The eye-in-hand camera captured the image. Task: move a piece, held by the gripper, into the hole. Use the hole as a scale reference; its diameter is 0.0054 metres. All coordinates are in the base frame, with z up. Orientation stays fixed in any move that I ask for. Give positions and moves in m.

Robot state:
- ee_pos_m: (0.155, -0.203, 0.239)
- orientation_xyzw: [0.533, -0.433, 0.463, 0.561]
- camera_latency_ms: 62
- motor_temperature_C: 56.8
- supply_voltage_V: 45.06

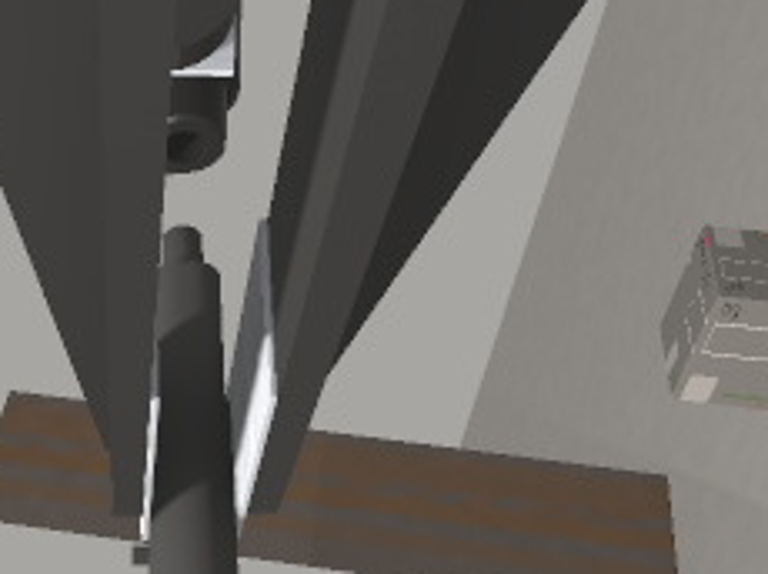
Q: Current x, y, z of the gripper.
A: (0.155, -0.203, 0.239)
